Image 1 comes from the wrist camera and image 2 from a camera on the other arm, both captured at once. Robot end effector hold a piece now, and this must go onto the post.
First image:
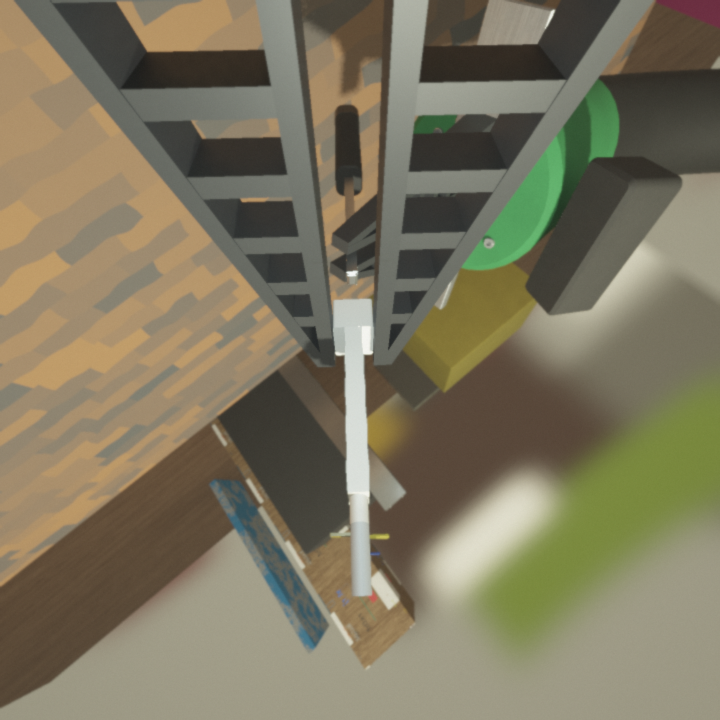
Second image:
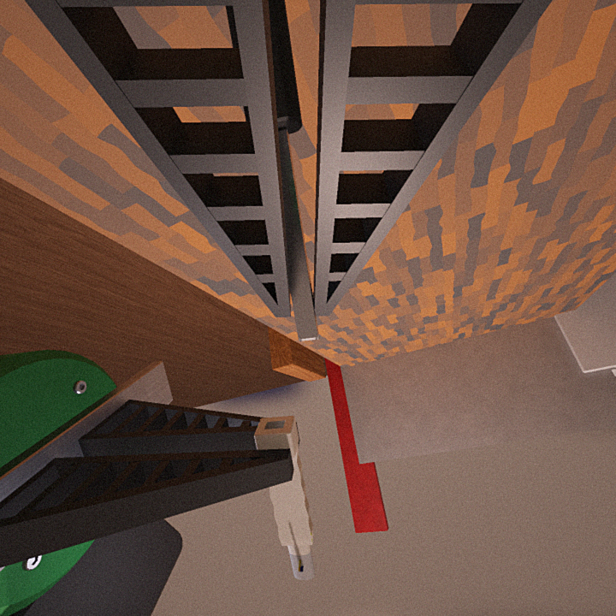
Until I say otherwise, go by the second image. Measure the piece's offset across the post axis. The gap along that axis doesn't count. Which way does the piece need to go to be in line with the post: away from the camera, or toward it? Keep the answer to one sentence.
It needs to go toward the camera.
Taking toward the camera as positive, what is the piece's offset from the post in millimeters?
-3.5 mm
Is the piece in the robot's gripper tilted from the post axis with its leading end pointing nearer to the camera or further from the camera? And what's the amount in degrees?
0°
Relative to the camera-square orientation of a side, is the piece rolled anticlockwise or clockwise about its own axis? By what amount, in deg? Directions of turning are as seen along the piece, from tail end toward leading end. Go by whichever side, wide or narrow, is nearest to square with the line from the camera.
18° anticlockwise
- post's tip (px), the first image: [352, 280]
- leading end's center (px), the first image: [352, 313]
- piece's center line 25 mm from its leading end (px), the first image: [355, 404]
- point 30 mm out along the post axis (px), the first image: [354, 357]
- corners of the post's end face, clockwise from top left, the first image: [346, 274], [357, 273], [357, 285], [347, 285]
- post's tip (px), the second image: [309, 339]
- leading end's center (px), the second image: [274, 424]
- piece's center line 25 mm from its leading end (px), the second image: [288, 492]
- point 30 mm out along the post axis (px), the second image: [323, 432]
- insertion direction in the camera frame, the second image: [-0.15, -0.96, -0.22]
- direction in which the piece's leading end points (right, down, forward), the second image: [-0.15, -0.96, -0.22]
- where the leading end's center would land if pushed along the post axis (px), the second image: [259, 344]
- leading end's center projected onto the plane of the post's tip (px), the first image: [350, 243]
